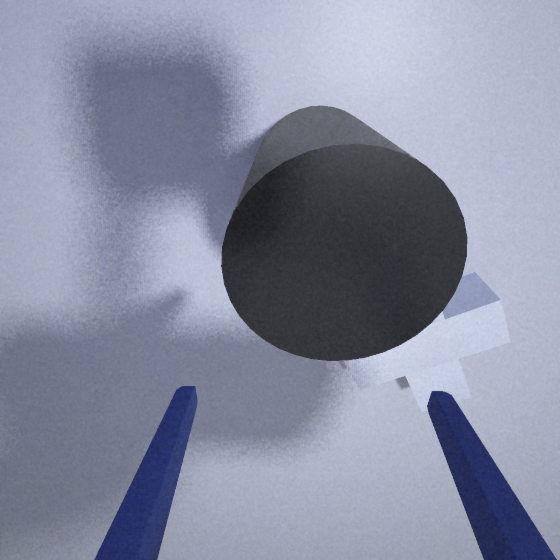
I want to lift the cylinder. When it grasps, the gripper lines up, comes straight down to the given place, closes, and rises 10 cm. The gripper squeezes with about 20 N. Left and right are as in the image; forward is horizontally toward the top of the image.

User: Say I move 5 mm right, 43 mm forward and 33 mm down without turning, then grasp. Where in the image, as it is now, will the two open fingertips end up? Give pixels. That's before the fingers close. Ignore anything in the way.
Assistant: (221, 199) and (437, 201)

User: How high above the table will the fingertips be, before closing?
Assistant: 57 mm

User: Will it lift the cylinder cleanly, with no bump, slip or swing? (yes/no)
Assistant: yes

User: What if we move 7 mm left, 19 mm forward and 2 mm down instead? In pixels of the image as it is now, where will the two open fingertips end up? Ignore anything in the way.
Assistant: (159, 331) and (411, 336)

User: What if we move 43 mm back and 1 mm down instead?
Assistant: (212, 481) and (399, 486)

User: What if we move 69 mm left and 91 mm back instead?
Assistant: (53, 548) and (206, 552)
